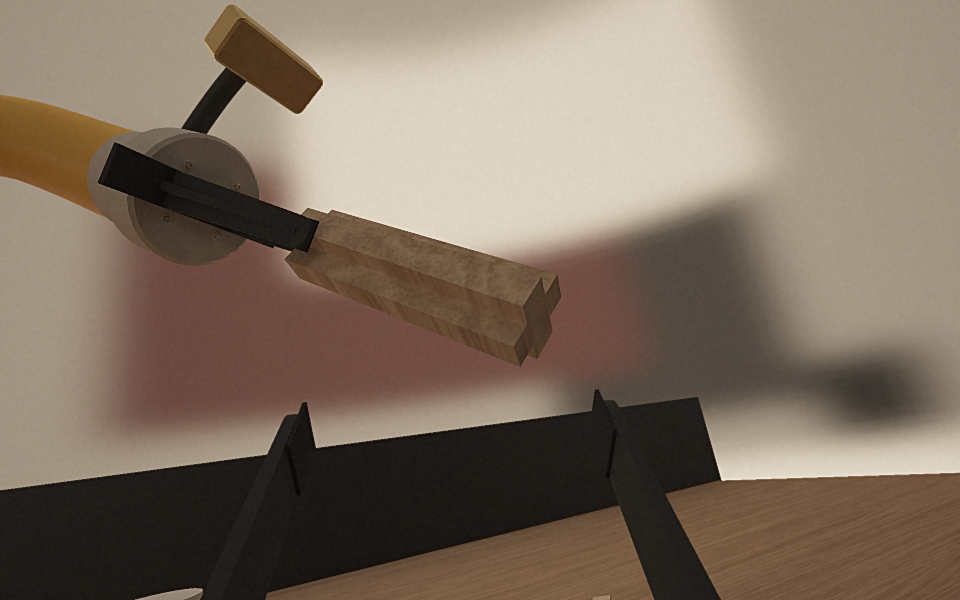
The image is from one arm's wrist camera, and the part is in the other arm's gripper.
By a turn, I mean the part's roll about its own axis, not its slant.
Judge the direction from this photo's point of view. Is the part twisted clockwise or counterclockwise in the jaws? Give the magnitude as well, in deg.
Clockwise, 27°

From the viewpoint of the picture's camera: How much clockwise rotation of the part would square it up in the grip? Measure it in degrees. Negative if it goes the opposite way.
-27

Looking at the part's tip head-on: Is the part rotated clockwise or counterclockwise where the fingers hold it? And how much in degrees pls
Clockwise, 27°

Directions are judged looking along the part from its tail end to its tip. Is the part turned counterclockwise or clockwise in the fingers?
Counterclockwise
